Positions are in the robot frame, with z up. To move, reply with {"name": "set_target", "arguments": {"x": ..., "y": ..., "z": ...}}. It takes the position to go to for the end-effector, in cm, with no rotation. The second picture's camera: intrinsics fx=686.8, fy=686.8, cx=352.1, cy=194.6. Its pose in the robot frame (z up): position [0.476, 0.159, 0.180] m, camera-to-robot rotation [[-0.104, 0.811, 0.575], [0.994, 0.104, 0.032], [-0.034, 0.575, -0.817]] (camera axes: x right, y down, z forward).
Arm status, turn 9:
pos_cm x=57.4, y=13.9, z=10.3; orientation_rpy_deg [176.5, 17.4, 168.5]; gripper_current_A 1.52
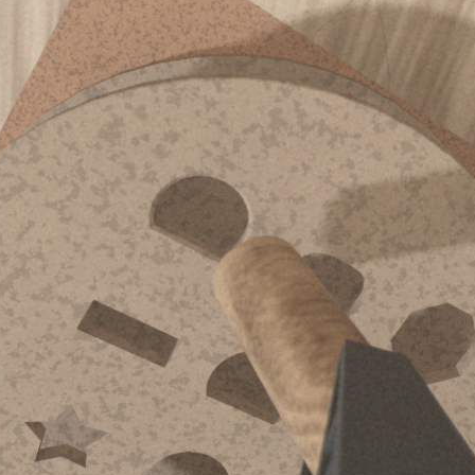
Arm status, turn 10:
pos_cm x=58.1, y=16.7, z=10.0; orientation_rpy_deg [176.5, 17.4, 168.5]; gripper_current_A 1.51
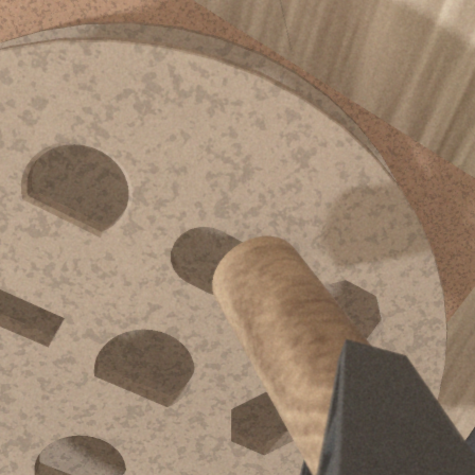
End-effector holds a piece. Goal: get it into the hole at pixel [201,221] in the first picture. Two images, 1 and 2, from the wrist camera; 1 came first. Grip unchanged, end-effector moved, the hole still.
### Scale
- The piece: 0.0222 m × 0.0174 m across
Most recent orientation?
[176.5, 17.4, 168.5]

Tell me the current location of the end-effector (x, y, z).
x=58.1, y=16.7, z=10.0
